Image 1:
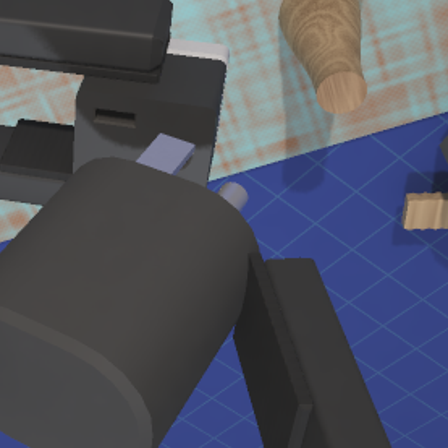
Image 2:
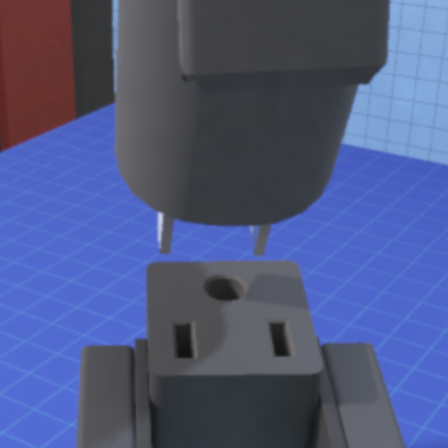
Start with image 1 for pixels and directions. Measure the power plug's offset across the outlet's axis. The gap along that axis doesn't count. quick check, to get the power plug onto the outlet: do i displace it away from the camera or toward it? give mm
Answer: away from the camera, 4 mm
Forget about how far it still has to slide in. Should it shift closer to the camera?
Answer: No
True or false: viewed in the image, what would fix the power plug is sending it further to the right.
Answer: False
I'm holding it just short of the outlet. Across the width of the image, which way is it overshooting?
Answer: To the right.
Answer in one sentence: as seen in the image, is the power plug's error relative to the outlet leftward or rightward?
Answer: Its error is rightward.
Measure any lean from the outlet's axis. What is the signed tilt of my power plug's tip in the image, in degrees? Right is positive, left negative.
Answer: 16.7°
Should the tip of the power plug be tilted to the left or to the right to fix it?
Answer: The tip should be tilted to the left.
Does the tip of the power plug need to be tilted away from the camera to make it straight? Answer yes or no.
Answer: yes
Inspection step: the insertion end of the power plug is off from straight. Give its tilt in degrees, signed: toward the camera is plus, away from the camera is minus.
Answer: 4.4°
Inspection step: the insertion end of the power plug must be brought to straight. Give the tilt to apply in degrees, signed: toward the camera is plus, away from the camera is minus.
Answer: -4.4°
